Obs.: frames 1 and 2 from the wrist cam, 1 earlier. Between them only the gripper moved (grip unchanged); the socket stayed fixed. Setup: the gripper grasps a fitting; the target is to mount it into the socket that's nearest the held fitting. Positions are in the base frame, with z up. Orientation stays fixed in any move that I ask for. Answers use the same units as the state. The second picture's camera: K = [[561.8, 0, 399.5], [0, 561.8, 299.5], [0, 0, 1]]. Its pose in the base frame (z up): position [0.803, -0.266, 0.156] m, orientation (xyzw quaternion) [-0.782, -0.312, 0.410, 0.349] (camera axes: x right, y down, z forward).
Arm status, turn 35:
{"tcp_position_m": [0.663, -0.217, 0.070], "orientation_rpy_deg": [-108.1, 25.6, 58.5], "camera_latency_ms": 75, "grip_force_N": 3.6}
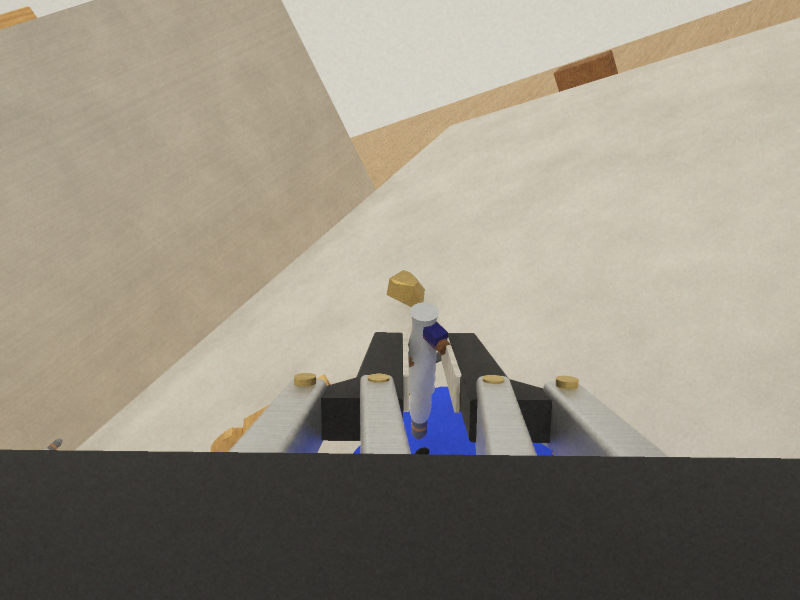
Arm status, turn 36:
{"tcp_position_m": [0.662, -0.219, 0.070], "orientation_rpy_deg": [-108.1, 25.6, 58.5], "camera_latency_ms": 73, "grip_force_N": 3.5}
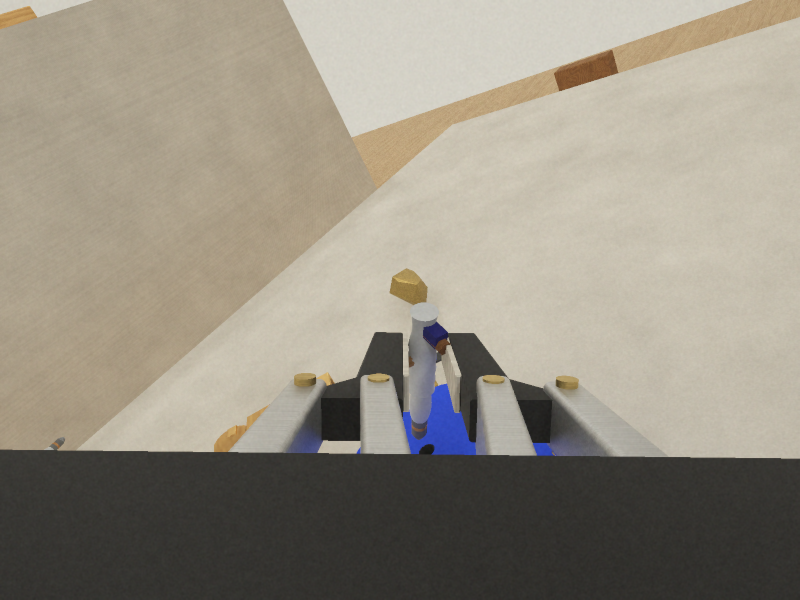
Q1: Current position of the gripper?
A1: [0.662, -0.219, 0.070]
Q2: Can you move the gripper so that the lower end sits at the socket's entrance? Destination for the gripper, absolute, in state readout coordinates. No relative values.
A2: [0.664, -0.220, 0.065]
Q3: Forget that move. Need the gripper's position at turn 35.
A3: [0.663, -0.217, 0.070]
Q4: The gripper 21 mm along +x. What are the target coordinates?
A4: [0.683, -0.219, 0.070]
